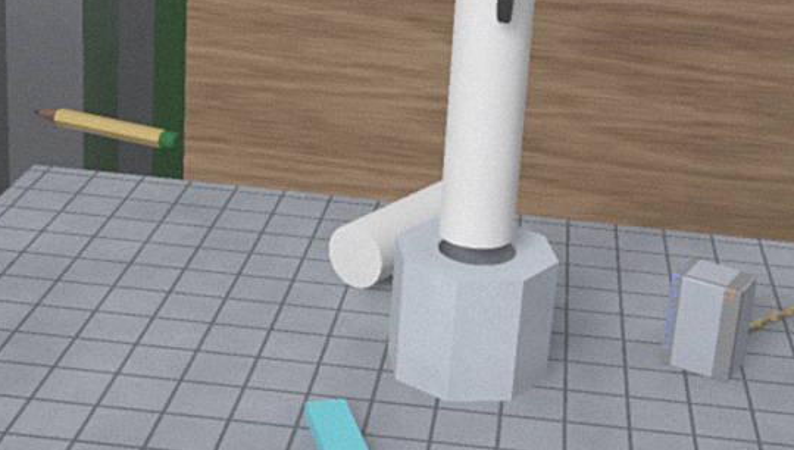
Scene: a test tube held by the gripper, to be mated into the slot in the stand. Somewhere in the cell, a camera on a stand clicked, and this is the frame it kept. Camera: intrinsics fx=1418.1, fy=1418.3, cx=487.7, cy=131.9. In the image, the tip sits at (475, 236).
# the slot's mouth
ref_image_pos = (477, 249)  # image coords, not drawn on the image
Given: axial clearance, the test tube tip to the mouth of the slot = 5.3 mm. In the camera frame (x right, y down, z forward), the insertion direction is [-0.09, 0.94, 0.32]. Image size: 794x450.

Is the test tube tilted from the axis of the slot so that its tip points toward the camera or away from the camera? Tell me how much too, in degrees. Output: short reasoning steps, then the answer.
Tip at (475, 236)
50 mm back along its center line: (485, 112)
If it were straight, that would be at (487, 113)
The difference has a component of 1.3 px away from the camera
At about 0.82 px/mm, that's 1.3 / 0.82 = 1.6 mm
Its back end leans asin(1.6 / 50) = 2° that way, so its tip points toward the camera
Answer: toward, 2°
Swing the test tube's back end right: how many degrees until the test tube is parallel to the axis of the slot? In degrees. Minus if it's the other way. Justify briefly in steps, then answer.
Tip at (475, 236)
50 mm back along its center line: (485, 112)
If it were straight, that would be at (487, 113)
The difference has a component of 1.3 px left
At about 2.67 px/mm, that's 1.3 / 2.67 = 0.5 mm
Its back end leans asin(0.5 / 50) = 1° that way, so its tip points right
Answer: +1
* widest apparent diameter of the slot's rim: 79 px
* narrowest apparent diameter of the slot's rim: 31 px
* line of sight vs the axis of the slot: 67°
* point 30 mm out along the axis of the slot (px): (483, 176)
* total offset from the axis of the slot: 1.0 mm
